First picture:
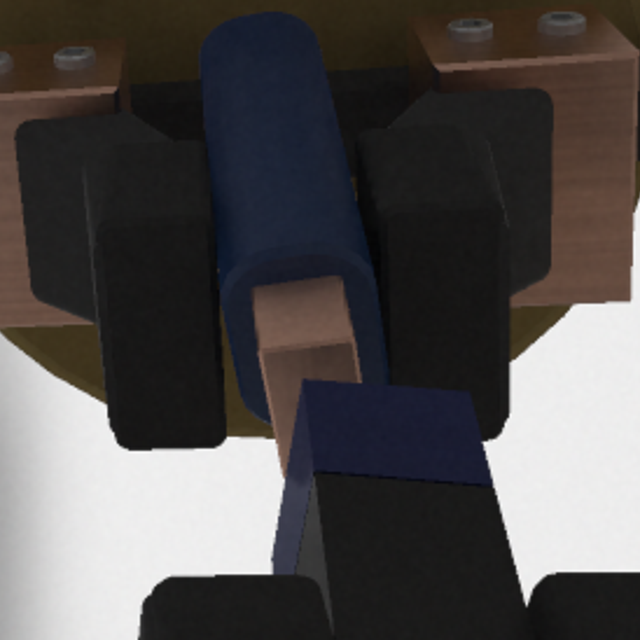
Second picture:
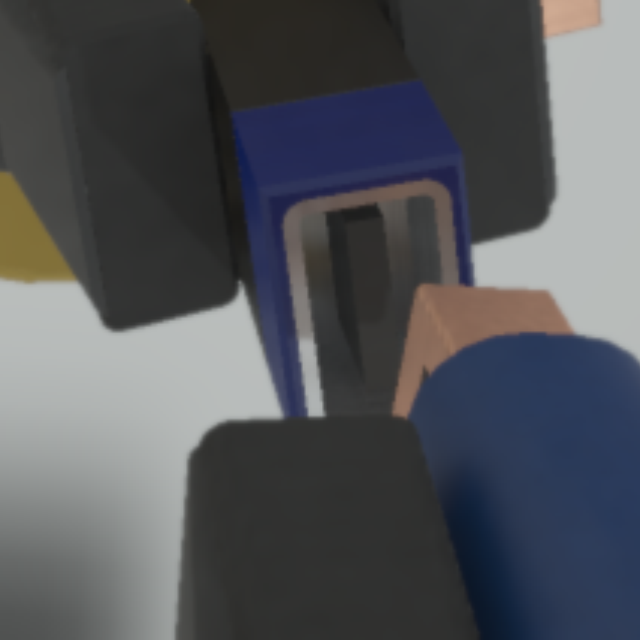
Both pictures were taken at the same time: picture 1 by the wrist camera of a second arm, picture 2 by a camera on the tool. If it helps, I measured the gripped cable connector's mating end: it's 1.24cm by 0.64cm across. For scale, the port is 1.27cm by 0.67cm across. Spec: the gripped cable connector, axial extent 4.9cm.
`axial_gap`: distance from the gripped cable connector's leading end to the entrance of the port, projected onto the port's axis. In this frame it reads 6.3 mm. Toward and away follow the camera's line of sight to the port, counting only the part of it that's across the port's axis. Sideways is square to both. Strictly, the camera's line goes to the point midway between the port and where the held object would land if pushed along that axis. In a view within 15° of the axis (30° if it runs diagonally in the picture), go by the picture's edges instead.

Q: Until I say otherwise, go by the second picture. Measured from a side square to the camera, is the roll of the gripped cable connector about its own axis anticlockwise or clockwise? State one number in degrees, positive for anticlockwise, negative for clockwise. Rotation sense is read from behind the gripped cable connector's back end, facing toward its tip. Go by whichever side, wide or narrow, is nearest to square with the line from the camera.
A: -32
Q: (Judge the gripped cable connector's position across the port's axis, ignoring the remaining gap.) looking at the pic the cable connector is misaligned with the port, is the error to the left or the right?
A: to the right
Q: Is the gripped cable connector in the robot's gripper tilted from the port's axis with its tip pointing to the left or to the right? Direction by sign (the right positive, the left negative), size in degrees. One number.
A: -1
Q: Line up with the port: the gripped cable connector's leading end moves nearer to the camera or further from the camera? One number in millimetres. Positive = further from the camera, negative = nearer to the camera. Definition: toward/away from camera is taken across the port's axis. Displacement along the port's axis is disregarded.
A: -1.4
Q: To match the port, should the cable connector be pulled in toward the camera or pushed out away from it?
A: Pulled in
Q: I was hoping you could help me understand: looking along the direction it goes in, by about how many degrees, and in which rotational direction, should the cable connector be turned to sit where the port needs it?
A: 15° counterclockwise
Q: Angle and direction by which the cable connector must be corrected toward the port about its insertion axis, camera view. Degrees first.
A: 15° counterclockwise
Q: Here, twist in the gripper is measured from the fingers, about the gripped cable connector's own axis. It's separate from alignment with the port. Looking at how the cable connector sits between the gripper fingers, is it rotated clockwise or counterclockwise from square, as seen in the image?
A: Clockwise
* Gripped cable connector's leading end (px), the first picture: (318, 413)
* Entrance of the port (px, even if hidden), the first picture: (364, 474)
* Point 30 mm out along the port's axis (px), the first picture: (320, 206)
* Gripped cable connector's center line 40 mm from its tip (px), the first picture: (268, 110)
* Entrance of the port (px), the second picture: (378, 314)
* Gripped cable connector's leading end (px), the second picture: (460, 399)
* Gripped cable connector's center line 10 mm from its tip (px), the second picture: (532, 544)
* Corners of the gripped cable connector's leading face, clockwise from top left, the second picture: (415, 280), (551, 287), (503, 511), (372, 506)
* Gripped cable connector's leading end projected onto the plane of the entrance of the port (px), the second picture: (424, 321)
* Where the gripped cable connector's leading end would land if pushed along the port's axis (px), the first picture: (327, 481)
